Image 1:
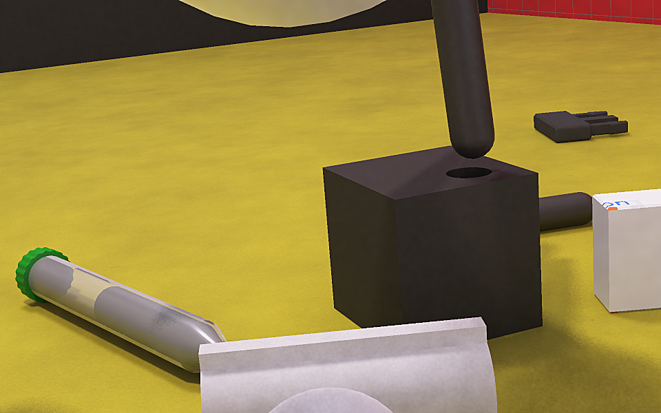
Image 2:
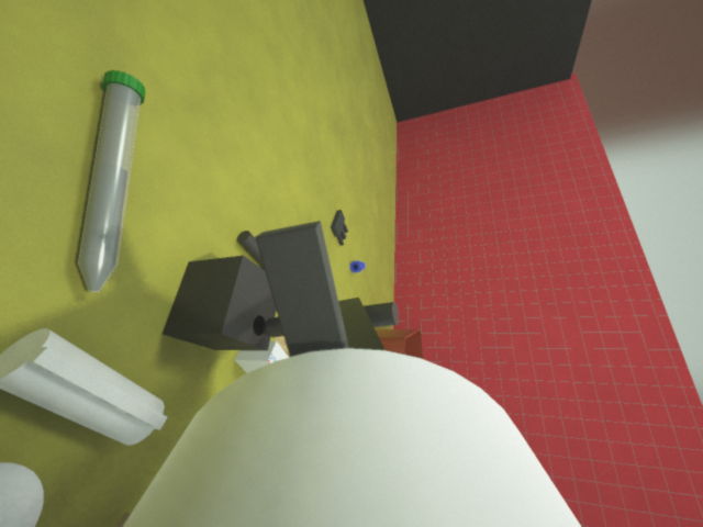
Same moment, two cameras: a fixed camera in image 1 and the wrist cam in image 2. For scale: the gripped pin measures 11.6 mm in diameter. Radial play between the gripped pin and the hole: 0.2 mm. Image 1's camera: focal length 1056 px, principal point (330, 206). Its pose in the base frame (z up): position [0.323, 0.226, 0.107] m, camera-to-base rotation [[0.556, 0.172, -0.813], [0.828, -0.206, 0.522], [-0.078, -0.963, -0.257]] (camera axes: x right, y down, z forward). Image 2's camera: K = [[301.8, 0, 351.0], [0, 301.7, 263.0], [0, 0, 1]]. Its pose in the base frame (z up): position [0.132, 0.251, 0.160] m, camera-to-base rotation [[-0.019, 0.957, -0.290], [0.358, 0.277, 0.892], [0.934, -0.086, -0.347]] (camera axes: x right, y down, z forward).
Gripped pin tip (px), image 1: (475, 157)
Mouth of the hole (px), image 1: (468, 172)
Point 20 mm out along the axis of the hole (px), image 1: (465, 97)
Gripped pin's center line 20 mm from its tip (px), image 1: (465, 81)
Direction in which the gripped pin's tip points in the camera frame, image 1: [0.16, 0.96, 0.22]
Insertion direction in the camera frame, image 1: [0.08, 0.96, 0.26]
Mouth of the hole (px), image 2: (259, 325)
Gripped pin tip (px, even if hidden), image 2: (265, 328)
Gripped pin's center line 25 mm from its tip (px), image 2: (301, 324)
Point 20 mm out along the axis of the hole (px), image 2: (288, 324)
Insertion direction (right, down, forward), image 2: [-0.93, 0.09, 0.35]
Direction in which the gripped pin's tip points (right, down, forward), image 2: [-0.91, 0.17, 0.37]
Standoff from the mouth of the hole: 4.0 mm
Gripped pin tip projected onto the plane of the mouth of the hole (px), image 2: (260, 328)
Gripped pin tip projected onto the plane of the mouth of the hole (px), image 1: (475, 172)
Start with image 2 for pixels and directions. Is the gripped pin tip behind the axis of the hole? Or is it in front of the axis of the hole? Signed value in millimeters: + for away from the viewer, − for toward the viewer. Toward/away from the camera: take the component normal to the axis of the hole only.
+0.9
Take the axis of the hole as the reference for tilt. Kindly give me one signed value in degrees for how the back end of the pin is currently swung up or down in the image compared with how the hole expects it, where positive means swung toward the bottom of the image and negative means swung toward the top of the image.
-5°
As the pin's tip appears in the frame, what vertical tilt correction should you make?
Tip tilted up
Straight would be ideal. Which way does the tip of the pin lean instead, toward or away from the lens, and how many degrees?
Away from the lens, 2°
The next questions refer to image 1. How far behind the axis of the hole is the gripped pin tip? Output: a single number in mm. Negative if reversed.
-0.5
